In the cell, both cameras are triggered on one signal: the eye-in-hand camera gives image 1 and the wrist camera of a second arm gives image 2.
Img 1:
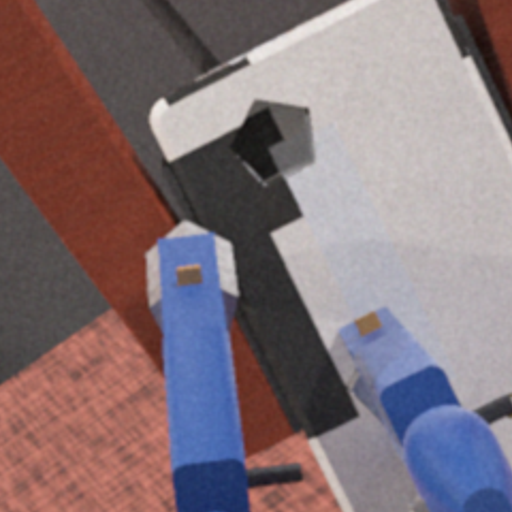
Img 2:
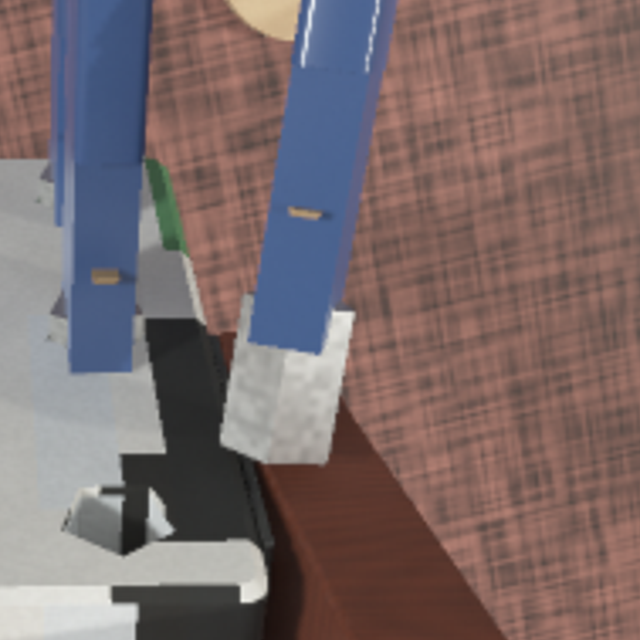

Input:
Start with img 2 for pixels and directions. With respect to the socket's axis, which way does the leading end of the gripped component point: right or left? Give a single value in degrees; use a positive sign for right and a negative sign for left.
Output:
-3.7

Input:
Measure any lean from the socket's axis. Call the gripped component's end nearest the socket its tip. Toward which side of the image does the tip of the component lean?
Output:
Left

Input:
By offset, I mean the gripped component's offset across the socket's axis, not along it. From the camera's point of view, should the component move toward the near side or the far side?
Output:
Toward the near side.

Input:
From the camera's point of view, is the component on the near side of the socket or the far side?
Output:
The far side.

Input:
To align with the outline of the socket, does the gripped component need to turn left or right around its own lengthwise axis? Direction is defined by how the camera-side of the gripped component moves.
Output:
Right

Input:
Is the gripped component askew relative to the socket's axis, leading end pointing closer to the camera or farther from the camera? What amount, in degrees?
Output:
Closer, 19.8°

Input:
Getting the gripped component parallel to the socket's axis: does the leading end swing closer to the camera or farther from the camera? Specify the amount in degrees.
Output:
Farther, 19.8°
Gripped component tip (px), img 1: (189, 258)
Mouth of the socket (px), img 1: (275, 141)
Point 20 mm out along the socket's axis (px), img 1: (285, 148)
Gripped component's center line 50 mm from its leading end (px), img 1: (212, 487)
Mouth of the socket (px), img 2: (118, 517)
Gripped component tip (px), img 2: (274, 450)
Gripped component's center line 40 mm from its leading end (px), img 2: (350, 7)
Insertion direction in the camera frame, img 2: [0.01, 0.82, 0.57]
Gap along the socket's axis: 1.5 mm
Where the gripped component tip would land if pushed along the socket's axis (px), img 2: (273, 463)
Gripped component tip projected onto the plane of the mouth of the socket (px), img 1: (189, 257)
